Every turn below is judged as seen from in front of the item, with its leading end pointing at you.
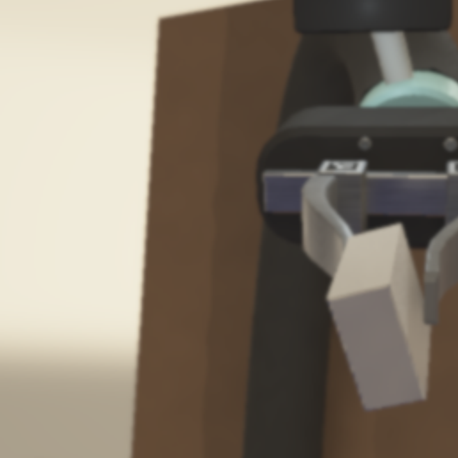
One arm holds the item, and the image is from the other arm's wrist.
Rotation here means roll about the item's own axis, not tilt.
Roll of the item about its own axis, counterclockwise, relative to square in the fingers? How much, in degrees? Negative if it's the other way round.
17
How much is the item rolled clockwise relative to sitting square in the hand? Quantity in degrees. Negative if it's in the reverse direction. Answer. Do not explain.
-17
